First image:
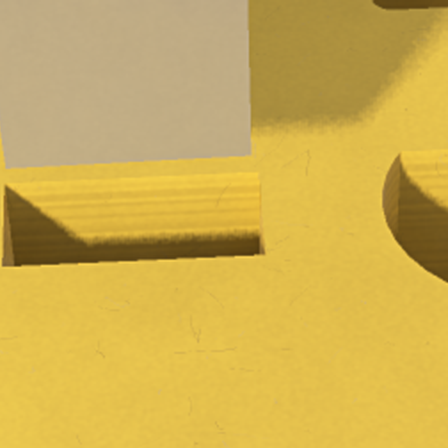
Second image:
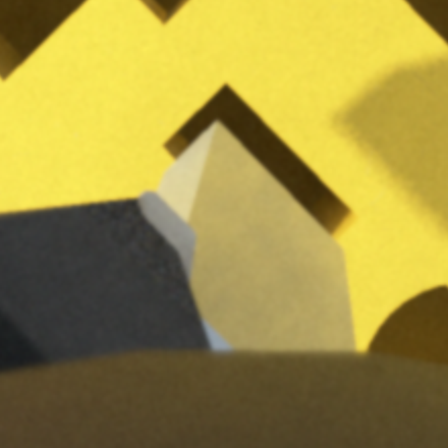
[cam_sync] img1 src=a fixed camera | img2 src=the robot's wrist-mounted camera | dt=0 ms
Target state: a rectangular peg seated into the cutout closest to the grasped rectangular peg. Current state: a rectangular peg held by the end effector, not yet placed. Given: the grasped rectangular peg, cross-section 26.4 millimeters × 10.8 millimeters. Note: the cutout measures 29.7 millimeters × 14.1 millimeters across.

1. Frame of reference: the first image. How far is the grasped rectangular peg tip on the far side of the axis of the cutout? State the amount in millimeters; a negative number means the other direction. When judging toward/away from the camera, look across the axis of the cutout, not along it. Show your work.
Tip at (128, 134), cutout at (132, 218)
Gap along the axis ≈ 14.5 mm
Pushed straight in, it lands at (134, 232)
Its miss has a component of 13.7 px toward the camera
Scale that way ≈ 5.95 px/mm
Offset = 13.7 / 5.95 = 2.3 mm
Answer: -2.3
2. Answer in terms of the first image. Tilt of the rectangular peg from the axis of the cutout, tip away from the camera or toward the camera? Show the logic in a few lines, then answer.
If it were straight, the rectangular peg would be seen about 50° from end-on
It's seen about 45° from end-on
Its rear end leans 50 - 45 = 5° toward the camera, so its tip points away from the camera
Answer: Away
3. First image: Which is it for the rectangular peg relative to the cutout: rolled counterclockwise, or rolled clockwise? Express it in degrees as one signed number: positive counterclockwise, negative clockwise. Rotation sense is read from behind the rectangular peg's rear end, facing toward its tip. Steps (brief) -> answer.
Across its tip, its midline runs from (18, 140) to (238, 128)
Matched to the cutout, that would run from (18, 140) to (238, 128)
So it's rolled about 0°
Answer: 0
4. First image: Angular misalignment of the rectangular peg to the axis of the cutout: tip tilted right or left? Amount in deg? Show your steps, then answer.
Tip at (128, 134)
10 mm back along its center line: (122, 66)
If it were straight, that would be at (123, 61)
The difference has a component of 1.2 px left
At about 9.46 px/mm, that's 1.2 / 9.46 = 0.1 mm
Its rear end leans asin(0.1 / 10) = 1° that way, so its tip points right
Answer: Right, 1°
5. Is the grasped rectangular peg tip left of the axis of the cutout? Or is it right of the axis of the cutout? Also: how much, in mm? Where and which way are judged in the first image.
Right, 0.1 mm
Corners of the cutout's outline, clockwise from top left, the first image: (4, 183), (259, 171), (265, 255), (1, 267)
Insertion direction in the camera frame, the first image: [0.02, 0.66, 0.75]
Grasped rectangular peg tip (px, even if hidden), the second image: (254, 208)
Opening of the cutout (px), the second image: (260, 182)
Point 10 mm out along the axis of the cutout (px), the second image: (263, 191)
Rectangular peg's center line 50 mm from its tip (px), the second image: (244, 299)
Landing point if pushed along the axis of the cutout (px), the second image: (250, 193)
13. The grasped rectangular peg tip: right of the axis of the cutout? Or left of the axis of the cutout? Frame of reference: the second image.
Left
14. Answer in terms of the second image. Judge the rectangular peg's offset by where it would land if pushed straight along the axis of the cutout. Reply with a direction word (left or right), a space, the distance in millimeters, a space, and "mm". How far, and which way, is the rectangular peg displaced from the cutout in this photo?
left 1.5 mm
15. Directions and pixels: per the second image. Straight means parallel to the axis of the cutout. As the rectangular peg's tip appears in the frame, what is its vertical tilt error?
Tip tilted up
